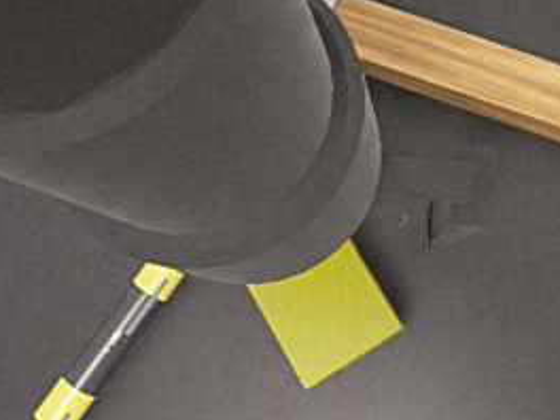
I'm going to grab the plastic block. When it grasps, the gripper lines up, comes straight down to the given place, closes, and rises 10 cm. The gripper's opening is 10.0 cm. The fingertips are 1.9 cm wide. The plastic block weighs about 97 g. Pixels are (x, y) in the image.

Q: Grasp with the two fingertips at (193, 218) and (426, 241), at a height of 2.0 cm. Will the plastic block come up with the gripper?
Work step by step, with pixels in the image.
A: Way in: clear.
The fingers overlap it by 2.1 cm from their tips.
They meet a corner or a slope.
That's too steep for friction to hold.
Answer: No.
